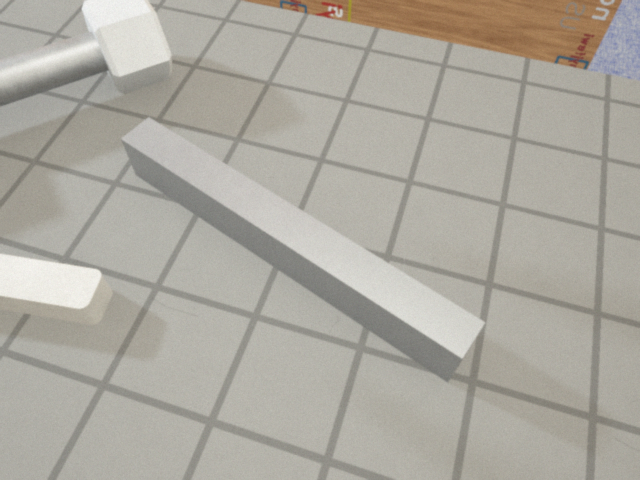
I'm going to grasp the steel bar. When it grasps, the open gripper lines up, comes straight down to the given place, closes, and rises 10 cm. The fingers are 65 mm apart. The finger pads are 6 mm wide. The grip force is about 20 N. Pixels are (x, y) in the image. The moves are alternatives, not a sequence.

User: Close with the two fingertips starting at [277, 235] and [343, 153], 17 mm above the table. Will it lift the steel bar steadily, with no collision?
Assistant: No

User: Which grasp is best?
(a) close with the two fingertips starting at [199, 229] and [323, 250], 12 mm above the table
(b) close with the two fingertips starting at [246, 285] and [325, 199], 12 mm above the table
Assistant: (b)

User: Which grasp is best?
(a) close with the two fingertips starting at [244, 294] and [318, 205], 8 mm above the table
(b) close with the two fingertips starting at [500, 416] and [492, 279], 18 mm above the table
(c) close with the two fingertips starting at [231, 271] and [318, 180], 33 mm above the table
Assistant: (a)

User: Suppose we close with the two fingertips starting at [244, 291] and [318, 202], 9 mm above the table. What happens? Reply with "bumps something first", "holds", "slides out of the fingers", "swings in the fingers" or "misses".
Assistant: holds
